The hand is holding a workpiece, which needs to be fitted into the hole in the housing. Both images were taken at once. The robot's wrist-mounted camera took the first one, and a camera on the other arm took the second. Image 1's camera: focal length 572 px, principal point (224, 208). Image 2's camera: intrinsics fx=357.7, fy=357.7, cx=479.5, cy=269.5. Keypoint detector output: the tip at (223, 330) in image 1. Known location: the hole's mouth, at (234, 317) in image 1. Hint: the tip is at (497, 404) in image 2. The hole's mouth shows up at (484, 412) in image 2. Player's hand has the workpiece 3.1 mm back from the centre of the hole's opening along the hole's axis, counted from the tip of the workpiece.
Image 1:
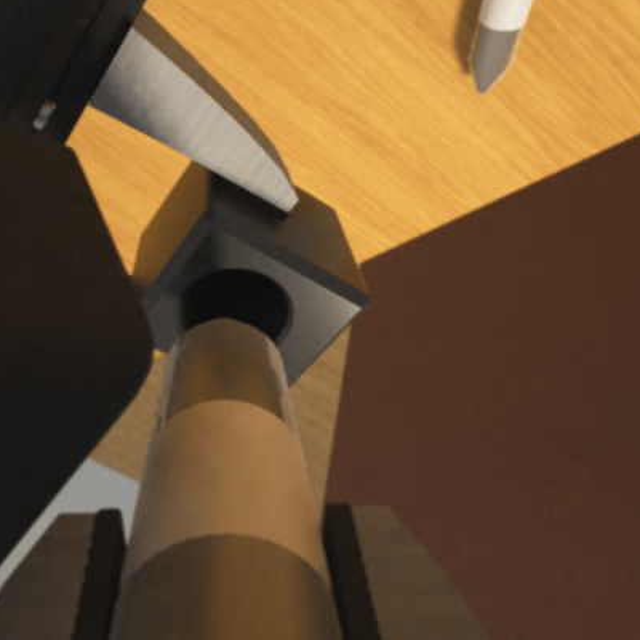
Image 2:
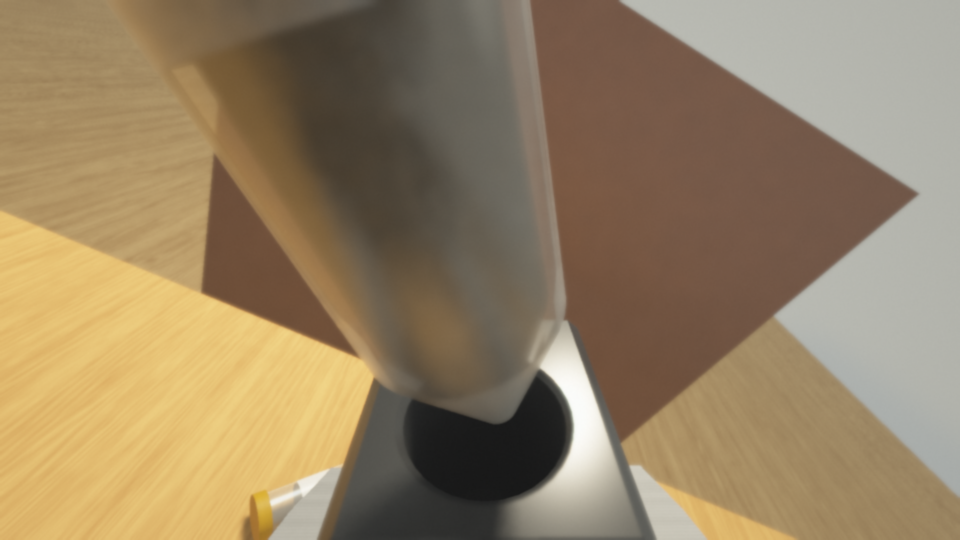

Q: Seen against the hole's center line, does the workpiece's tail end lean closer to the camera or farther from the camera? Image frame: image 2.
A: Closer
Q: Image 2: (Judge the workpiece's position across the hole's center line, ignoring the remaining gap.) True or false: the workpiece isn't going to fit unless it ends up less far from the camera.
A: False
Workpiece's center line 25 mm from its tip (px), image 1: (224, 401)
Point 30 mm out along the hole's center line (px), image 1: (240, 445)
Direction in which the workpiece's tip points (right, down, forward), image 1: [0.00, -0.22, 0.98]
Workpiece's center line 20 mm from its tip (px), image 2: (453, 287)
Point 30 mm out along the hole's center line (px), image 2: (481, 189)
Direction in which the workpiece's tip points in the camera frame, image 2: [0.23, 0.76, 0.61]
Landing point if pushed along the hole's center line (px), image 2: (497, 421)
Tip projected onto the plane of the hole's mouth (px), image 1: (223, 319)
